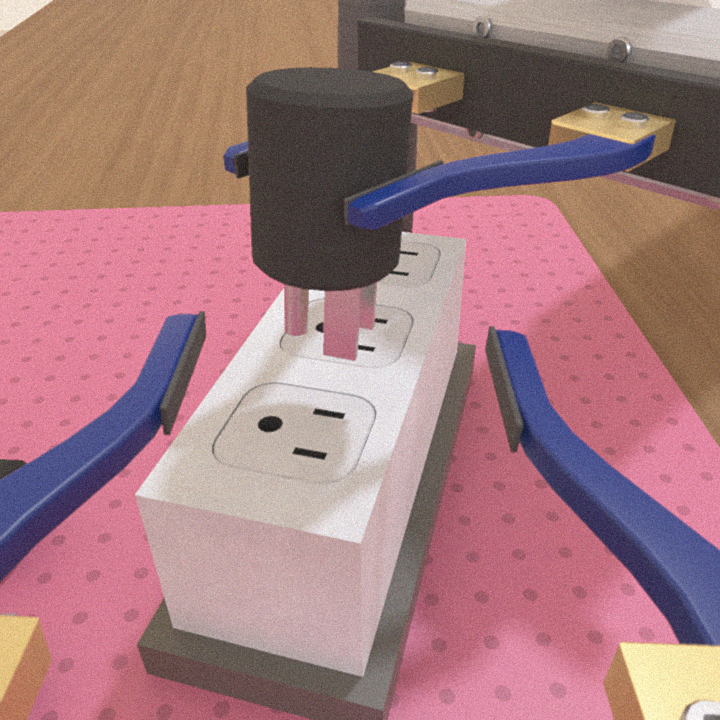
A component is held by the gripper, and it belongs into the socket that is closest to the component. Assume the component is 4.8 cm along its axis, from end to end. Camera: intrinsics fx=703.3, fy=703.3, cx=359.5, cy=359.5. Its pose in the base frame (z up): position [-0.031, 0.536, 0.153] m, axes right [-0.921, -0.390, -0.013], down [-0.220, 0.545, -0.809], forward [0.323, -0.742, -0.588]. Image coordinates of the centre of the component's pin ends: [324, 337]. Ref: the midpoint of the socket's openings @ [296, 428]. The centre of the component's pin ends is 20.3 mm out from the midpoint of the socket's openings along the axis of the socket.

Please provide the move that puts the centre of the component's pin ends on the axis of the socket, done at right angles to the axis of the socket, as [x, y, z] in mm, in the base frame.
[4.5, 6.2, 0.0]

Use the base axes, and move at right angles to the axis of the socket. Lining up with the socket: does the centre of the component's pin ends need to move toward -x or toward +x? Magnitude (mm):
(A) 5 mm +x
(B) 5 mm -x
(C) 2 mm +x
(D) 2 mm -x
A

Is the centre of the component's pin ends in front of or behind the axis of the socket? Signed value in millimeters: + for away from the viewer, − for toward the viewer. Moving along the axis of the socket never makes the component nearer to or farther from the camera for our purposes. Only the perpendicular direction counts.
3

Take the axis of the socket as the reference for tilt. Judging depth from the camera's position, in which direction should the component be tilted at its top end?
Toward the camera's position

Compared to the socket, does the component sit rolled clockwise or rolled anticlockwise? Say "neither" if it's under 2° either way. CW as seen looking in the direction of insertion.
neither

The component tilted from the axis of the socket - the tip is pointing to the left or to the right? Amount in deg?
4° left

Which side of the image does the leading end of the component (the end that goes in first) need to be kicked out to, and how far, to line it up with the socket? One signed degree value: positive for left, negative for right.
-4°

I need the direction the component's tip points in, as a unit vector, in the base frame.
[0.02, 0.11, -0.99]

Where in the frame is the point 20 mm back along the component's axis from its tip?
[326, 241]

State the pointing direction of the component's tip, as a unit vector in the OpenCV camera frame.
[-0.05, 0.86, 0.51]

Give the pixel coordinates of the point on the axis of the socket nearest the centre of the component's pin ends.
[289, 349]

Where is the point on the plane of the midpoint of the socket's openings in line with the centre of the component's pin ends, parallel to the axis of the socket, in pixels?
[328, 416]
